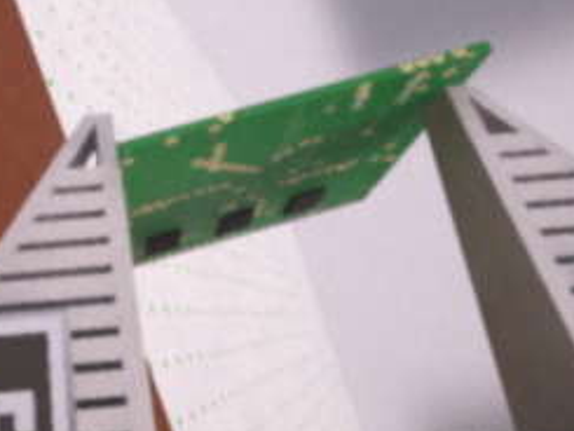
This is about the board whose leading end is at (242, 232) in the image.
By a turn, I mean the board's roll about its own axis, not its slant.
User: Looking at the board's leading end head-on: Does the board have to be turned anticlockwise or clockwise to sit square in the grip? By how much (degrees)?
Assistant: anticlockwise, 11 degrees
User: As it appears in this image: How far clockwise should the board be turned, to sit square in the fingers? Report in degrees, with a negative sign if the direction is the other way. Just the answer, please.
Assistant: 11
